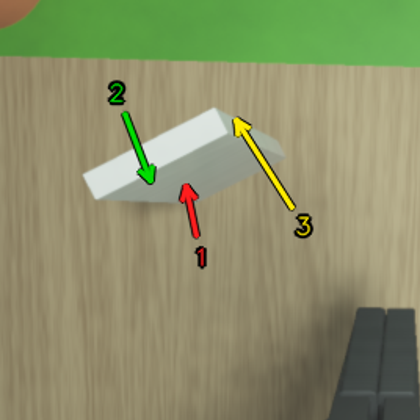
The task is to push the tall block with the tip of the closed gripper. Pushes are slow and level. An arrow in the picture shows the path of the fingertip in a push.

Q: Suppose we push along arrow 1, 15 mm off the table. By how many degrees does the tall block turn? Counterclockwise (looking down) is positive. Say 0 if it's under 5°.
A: -21
